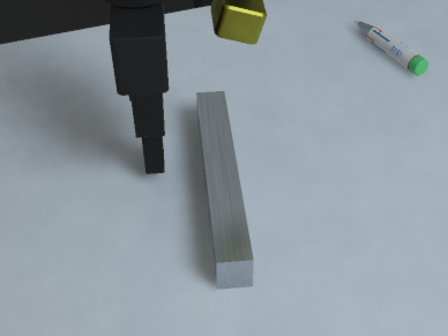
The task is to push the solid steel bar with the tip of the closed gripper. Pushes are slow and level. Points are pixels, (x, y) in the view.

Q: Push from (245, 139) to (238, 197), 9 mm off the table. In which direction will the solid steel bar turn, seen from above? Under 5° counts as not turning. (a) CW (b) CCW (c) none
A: c
